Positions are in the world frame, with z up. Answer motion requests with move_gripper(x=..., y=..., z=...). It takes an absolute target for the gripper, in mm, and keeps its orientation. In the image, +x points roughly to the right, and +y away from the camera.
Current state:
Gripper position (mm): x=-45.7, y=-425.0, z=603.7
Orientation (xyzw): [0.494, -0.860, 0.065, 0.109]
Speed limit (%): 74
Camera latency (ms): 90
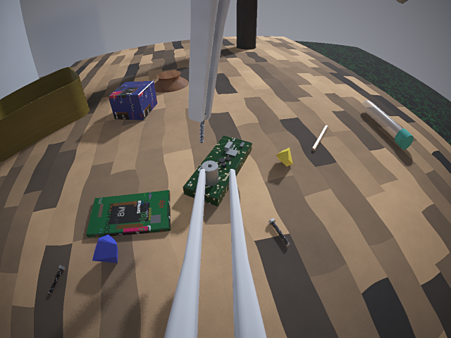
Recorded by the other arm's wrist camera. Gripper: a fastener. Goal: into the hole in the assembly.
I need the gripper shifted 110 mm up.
move_gripper(x=-45.7, y=-425.0, z=713.7)

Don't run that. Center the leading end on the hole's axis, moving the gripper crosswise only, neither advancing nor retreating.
move_gripper(x=-40.8, y=-428.1, z=603.7)
